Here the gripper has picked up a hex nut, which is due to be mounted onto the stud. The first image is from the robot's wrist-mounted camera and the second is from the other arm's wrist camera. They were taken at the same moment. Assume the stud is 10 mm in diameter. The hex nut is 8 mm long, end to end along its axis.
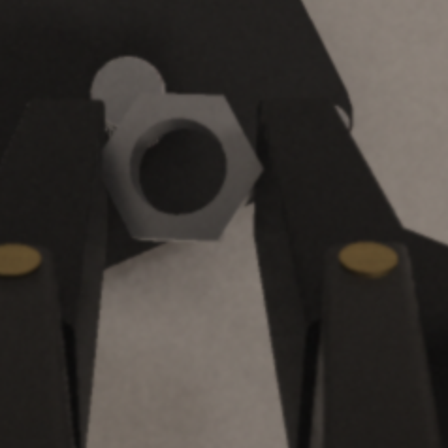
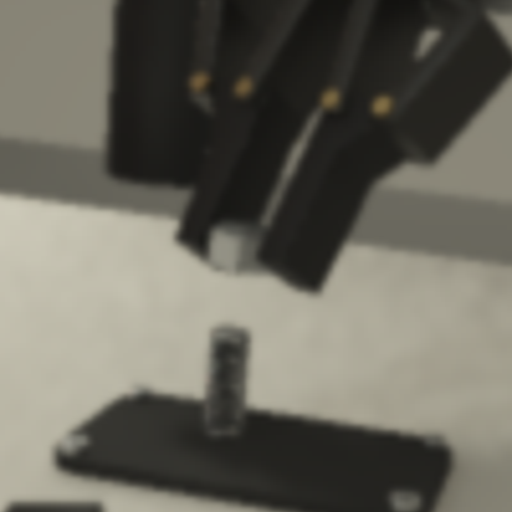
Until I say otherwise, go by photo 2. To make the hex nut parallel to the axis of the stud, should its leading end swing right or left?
right

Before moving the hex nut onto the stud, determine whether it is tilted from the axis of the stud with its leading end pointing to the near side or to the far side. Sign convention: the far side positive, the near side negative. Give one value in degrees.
3

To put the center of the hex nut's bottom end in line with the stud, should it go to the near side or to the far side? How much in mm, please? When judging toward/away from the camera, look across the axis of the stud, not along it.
13.9 mm to the near side

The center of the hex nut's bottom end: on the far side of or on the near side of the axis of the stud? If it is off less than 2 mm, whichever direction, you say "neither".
far side

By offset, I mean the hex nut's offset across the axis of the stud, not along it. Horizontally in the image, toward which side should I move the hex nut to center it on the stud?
The left.

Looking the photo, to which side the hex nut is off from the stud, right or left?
Right
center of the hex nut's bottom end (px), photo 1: (184, 173)
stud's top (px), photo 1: (127, 92)
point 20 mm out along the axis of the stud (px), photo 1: (117, 61)
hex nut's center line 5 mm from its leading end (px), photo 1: (180, 169)
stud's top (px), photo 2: (230, 331)
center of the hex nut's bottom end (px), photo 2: (245, 265)
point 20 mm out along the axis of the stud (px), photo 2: (236, 247)
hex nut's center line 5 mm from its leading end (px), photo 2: (248, 245)
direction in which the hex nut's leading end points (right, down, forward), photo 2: [-0.15, 0.96, 0.25]
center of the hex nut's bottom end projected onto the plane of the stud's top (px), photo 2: (241, 316)
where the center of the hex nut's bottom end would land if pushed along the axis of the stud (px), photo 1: (184, 183)

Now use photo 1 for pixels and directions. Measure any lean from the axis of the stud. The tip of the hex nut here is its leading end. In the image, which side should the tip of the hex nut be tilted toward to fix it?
Left

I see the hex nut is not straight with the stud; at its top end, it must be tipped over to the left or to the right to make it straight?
It must be tipped to the right.
